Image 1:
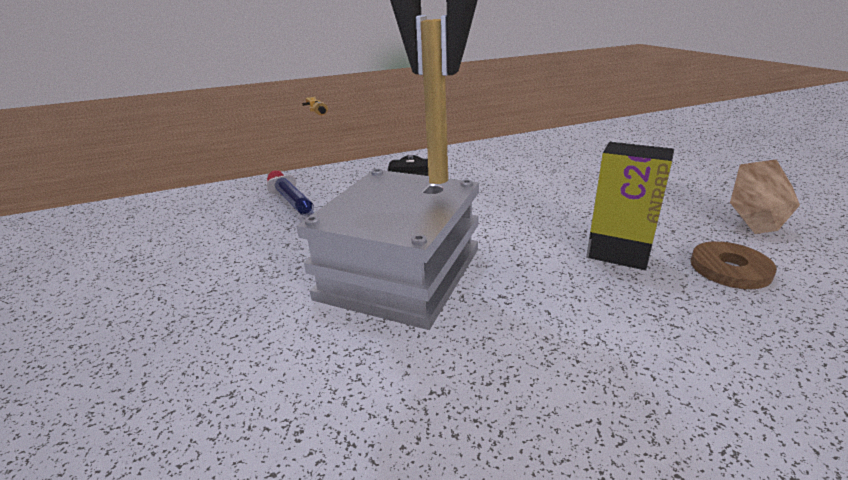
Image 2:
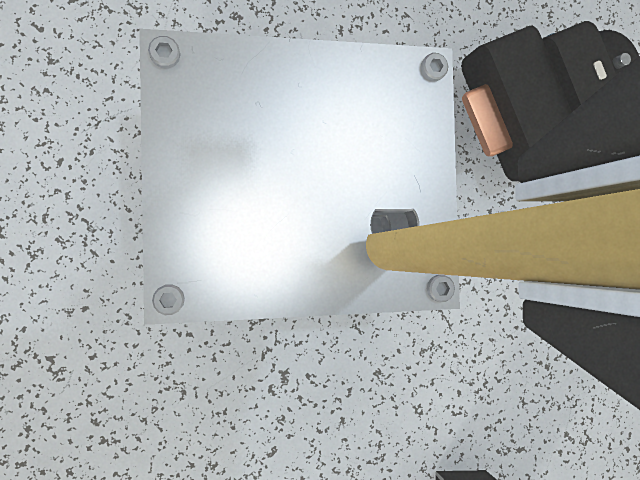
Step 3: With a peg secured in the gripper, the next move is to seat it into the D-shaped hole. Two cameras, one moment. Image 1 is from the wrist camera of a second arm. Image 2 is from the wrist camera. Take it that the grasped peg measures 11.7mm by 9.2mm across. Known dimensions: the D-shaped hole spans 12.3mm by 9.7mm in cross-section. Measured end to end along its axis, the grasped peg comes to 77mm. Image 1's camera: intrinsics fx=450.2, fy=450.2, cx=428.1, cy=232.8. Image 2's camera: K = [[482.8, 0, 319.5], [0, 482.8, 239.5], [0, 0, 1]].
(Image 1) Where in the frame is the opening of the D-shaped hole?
(431, 189)

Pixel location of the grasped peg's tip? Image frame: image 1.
(437, 179)

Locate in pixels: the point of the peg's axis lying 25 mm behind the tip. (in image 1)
(435, 133)

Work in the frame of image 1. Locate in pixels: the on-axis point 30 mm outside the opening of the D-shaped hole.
(429, 136)

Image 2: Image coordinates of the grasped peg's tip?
(390, 245)

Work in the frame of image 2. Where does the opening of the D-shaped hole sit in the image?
(395, 224)

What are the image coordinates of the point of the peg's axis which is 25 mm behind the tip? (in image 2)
(435, 241)

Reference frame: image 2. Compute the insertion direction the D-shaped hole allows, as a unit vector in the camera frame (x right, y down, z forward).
[-0.20, 0.03, 0.98]

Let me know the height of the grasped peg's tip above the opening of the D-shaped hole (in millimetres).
7.9 mm

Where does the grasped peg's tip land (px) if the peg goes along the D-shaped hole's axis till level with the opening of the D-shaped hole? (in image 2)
(379, 245)

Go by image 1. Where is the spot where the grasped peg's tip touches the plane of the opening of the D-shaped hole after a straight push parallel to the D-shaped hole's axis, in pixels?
(437, 193)

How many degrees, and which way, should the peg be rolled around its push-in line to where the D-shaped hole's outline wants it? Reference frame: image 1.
8° clockwise.

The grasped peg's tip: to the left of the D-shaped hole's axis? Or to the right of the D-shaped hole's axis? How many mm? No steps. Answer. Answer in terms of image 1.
right, 3.1 mm

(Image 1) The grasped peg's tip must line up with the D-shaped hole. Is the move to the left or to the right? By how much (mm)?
left, 3.1 mm

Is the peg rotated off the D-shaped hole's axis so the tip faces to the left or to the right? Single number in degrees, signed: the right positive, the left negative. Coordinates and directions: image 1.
1

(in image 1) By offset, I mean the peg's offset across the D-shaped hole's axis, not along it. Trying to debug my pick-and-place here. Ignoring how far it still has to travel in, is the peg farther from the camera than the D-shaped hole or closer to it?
Closer

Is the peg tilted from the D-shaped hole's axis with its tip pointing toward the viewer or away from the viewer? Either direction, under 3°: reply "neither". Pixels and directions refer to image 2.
neither
